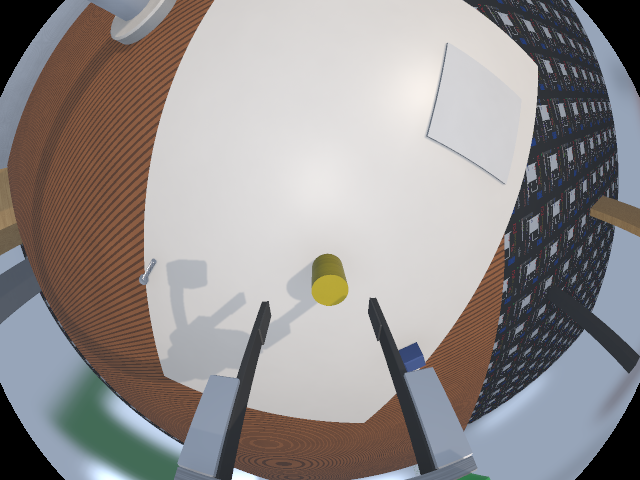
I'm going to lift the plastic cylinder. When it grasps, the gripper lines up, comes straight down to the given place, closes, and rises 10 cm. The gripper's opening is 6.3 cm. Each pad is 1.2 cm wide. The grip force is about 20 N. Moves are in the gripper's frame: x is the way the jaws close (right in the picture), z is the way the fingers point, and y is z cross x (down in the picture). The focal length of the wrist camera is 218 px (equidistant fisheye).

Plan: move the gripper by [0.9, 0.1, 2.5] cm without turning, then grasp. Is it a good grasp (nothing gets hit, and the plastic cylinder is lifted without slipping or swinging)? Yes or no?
Yes

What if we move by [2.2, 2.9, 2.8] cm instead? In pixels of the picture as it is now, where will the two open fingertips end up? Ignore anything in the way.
[307, 316] and [383, 311]

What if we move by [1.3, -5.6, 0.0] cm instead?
[282, 221] and [397, 218]

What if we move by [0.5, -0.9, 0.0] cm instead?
[276, 296] and [377, 292]

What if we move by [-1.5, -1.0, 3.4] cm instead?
[257, 271] and [339, 269]

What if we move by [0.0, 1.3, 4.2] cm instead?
[281, 291] and [356, 288]

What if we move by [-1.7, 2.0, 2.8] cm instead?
[259, 306] and [337, 305]

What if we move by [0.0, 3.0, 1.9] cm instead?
[279, 324] and [360, 321]
